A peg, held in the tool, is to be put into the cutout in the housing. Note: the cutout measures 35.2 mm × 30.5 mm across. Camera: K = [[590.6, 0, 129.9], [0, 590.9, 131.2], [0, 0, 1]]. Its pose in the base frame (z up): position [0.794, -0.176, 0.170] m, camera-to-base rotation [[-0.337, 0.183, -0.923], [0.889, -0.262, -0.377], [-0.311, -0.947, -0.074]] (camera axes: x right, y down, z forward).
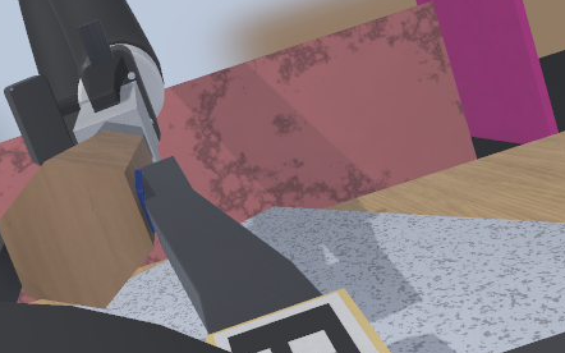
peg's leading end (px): (118, 167)
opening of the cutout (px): (118, 154)
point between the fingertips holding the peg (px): (87, 209)
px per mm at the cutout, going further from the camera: 2.0
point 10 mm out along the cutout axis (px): (118, 160)
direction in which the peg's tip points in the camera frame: [0.05, -0.05, 1.00]
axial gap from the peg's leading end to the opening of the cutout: 28.9 mm
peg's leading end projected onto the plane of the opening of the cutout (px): (118, 149)
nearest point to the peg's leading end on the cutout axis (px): (118, 172)

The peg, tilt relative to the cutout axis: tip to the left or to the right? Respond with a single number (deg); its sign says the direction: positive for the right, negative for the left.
4

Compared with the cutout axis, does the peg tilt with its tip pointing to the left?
no

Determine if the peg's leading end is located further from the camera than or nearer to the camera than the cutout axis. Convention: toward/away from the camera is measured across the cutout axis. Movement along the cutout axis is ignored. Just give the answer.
nearer

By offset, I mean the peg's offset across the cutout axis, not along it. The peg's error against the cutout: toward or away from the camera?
Toward

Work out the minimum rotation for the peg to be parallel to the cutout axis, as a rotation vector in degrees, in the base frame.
[-4, 11, 0]

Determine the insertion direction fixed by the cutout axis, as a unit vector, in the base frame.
[-0.94, -0.31, 0.16]

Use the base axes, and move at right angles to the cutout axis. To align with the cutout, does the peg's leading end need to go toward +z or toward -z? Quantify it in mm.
2.3 mm -z

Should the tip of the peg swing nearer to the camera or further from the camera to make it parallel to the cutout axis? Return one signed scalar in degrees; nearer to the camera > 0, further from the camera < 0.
11

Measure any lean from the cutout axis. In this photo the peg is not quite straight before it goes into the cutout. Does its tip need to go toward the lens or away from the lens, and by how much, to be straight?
Toward the lens, 11°

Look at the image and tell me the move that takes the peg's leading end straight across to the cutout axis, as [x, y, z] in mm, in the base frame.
[-0.1, -0.9, -2.3]
